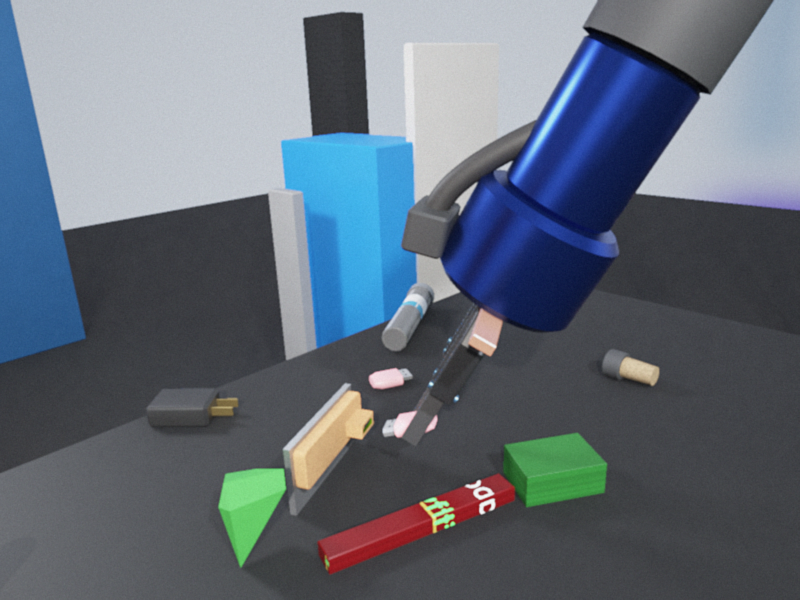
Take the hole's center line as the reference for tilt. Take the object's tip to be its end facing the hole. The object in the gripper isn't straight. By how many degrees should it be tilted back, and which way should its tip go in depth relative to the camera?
4.9°, tip toward the camera
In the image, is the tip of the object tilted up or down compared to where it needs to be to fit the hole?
down
